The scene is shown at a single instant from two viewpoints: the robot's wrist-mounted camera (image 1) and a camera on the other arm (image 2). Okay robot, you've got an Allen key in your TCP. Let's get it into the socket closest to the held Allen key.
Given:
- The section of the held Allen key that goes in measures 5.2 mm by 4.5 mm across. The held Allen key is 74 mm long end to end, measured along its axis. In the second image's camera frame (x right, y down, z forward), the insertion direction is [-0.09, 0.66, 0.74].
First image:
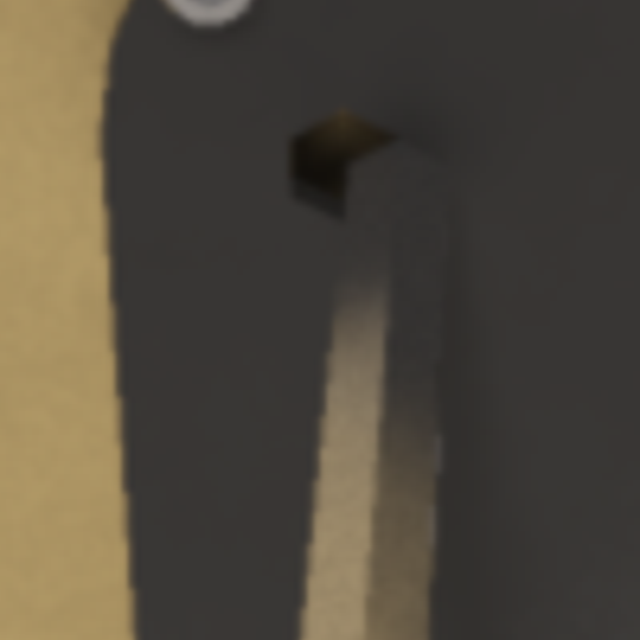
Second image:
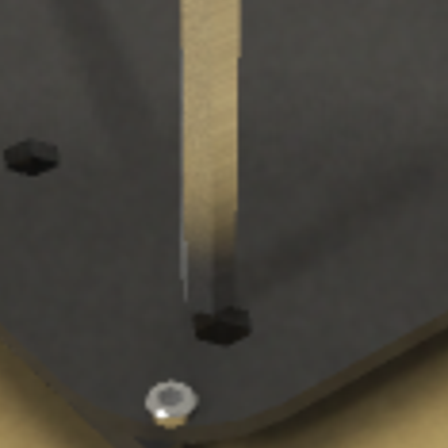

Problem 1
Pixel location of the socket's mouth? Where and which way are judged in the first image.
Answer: [345, 167]
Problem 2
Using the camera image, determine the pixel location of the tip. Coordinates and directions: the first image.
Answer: [399, 187]
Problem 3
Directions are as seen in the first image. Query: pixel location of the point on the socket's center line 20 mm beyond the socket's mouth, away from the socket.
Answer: [334, 390]
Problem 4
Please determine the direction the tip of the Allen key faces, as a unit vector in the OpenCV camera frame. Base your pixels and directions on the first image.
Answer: [0.05, -0.40, 0.92]
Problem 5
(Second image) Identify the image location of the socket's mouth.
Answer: [222, 324]
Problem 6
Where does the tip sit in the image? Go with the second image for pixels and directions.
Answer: [209, 298]
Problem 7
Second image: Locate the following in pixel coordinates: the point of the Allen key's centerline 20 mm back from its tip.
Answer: [209, 124]
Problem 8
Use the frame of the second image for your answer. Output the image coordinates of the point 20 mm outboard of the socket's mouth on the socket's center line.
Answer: [216, 151]
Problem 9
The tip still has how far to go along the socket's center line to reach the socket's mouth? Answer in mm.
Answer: 1 mm
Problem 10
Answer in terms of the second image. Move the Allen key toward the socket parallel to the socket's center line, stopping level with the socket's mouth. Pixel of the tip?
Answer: [209, 308]
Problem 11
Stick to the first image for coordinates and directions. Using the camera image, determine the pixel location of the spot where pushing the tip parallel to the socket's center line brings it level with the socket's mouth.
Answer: [399, 174]
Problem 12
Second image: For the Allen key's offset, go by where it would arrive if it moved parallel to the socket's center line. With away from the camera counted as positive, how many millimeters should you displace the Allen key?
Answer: -2 mm
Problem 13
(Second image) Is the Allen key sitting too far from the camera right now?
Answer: Yes
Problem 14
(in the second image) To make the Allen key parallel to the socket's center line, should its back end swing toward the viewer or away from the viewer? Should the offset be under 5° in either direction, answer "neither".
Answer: neither
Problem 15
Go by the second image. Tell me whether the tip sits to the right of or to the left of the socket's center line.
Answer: left
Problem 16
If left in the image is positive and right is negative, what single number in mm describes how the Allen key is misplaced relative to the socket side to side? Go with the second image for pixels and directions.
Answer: +1 mm
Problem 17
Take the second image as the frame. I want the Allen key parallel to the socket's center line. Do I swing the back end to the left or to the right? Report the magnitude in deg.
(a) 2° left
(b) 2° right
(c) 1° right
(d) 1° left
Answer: a
